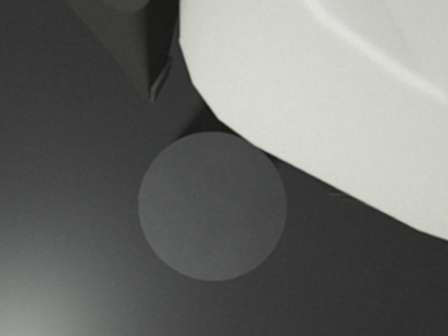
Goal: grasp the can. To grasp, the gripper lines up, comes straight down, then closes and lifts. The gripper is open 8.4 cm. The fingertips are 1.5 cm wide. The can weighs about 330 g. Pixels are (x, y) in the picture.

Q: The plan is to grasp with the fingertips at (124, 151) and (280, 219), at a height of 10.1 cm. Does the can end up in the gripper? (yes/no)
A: yes
